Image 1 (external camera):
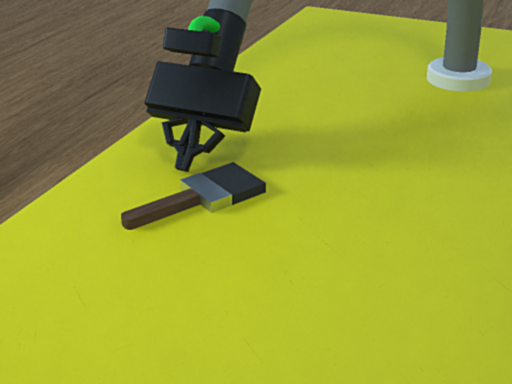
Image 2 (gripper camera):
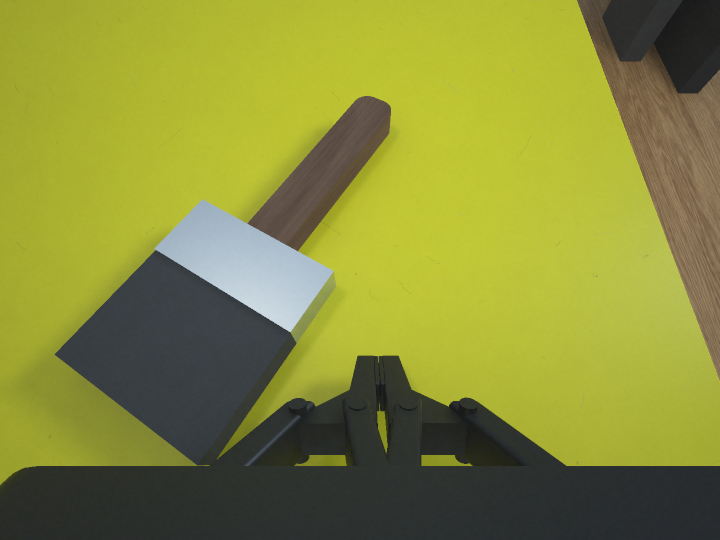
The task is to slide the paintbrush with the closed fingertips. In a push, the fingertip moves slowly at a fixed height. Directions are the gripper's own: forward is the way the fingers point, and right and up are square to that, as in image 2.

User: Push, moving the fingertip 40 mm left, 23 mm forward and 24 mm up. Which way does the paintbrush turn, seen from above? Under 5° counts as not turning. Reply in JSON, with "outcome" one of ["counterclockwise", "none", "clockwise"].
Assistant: {"outcome": "none"}

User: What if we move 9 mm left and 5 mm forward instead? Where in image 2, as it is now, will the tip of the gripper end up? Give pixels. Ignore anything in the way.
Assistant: [350, 360]

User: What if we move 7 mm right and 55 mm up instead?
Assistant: [402, 198]

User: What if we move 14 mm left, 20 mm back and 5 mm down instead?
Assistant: [329, 425]

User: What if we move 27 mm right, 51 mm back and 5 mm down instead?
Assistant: [521, 524]

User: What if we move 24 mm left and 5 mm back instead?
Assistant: [303, 376]

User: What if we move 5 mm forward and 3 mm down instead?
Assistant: [375, 369]
